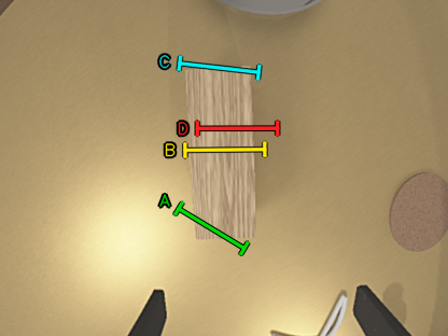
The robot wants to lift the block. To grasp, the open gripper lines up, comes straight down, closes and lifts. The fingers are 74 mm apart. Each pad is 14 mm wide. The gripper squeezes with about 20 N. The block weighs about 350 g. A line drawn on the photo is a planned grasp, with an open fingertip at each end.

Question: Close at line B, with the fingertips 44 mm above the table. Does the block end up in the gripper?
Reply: Yes.
